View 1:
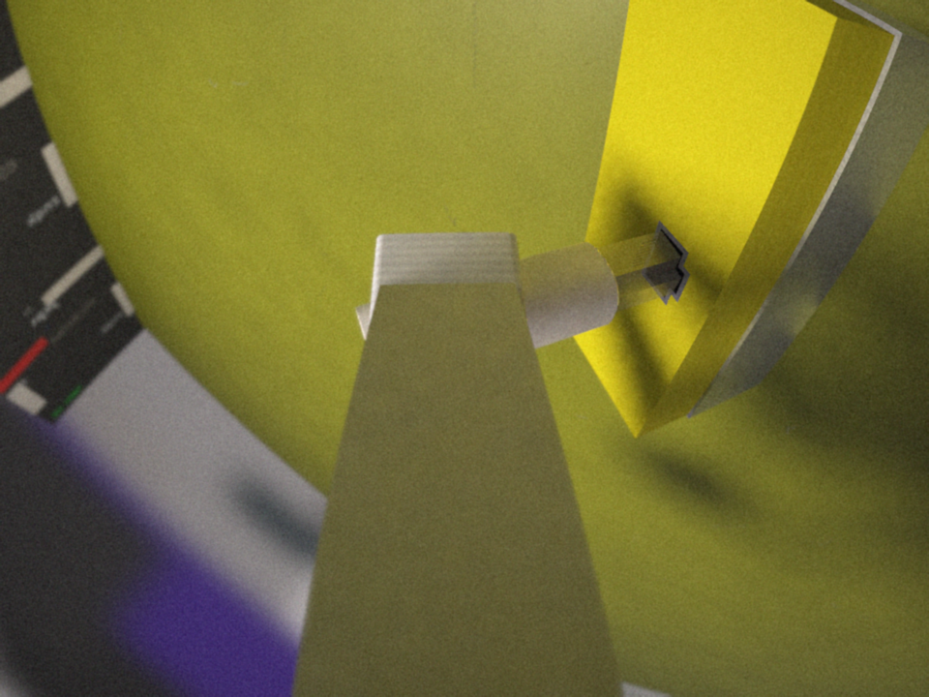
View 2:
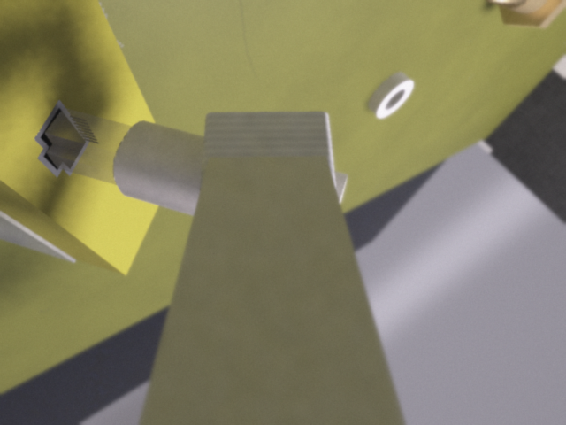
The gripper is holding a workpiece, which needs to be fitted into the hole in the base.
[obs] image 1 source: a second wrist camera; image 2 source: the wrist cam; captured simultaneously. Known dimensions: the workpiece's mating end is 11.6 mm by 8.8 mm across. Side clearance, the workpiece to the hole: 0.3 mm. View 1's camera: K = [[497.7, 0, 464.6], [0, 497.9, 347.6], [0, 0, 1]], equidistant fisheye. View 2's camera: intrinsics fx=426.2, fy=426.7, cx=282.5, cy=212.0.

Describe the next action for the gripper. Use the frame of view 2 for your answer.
Turn the workpiece 7 degrees counterclockwise, as seen from its tail end. Then guide it straight in.
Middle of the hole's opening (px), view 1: (663, 263)
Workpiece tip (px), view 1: (661, 263)
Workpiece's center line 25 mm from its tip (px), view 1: (547, 297)
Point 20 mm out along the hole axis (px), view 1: (574, 289)
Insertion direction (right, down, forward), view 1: [0.93, -0.29, 0.21]
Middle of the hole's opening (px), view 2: (64, 139)
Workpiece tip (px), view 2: (66, 139)
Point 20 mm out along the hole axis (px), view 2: (155, 165)
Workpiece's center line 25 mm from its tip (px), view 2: (180, 171)
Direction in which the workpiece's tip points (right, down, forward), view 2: [-0.95, -0.27, 0.13]
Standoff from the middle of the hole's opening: 0 mm
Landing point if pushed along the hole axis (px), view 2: (65, 139)
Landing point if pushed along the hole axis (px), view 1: (662, 263)
